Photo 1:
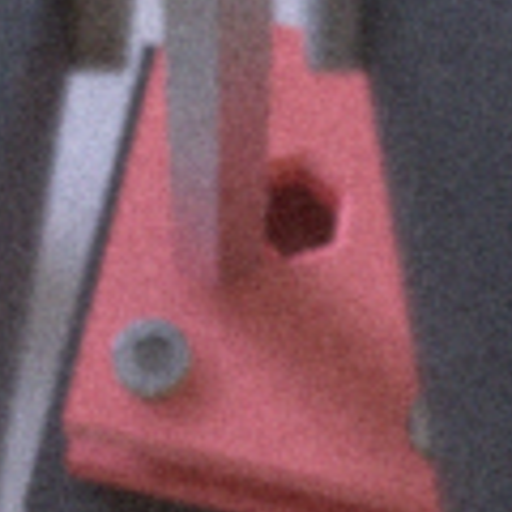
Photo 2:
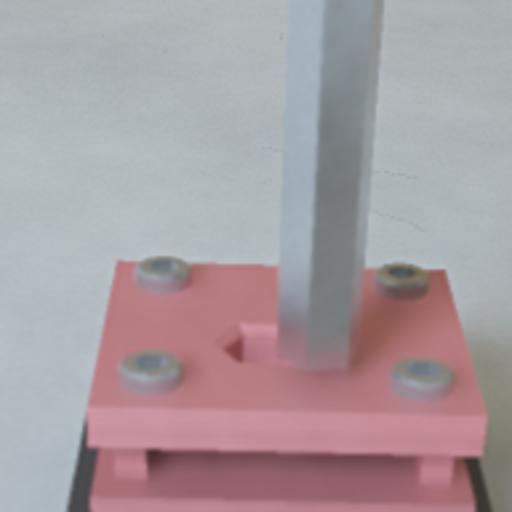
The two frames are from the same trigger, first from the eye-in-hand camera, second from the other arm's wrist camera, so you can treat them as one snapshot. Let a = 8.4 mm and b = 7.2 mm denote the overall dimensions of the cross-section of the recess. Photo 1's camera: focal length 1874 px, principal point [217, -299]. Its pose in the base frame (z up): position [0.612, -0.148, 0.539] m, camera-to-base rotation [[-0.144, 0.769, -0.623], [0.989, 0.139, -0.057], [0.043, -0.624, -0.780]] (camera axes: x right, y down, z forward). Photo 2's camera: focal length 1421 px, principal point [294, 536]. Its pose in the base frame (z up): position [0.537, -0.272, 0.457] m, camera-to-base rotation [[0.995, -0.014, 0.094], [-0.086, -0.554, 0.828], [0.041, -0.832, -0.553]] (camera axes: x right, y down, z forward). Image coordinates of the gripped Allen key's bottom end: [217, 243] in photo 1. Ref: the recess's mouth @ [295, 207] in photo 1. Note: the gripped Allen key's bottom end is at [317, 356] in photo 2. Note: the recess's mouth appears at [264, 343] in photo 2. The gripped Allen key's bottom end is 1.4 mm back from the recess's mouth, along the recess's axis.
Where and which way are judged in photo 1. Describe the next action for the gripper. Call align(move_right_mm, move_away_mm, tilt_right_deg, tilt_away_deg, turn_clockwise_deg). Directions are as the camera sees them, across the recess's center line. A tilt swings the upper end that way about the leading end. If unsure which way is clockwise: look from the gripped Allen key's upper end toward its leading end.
align(5.7, 4.7, 3, 0, 12)
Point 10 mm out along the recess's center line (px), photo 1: [305, 153]
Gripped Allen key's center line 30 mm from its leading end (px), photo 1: [217, 59]
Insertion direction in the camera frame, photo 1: [-0.04, 0.62, 0.78]
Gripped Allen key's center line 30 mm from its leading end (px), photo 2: [334, 39]
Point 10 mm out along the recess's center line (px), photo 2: [267, 248]
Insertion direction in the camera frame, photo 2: [-0.04, 0.83, 0.55]
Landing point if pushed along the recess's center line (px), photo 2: [316, 369]
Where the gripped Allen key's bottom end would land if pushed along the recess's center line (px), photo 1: [217, 250]
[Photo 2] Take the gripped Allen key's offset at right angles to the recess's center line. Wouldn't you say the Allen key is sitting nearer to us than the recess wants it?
Yes
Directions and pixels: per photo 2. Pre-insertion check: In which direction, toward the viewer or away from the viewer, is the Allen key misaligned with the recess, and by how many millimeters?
Toward the viewer, 5 mm
